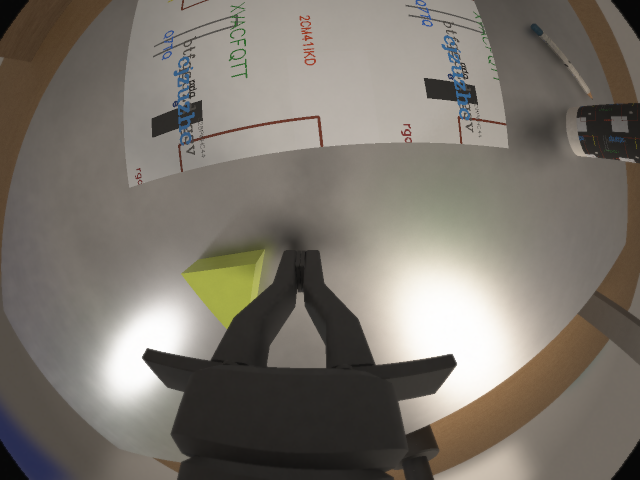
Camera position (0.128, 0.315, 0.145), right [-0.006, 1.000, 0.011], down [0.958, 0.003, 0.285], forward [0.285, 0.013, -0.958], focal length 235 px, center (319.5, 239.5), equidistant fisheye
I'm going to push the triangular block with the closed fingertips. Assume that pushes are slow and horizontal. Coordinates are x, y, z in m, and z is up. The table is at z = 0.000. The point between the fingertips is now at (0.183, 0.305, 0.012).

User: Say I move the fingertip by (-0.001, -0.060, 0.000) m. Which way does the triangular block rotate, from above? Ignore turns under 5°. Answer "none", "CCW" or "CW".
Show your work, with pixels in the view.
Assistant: The push goes from (302, 263) to (211, 260).
In the view, it goes mostly left.
The center of mass is at (231, 289).
The push's line passes above the center of mass.
Pushing left, above the center of mass, turns it counterclockwise.
Answer: CCW

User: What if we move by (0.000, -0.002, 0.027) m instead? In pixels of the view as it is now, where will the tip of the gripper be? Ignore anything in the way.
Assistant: (294, 283)

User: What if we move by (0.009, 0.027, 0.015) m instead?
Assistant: (349, 287)

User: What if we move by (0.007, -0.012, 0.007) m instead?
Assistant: (281, 279)
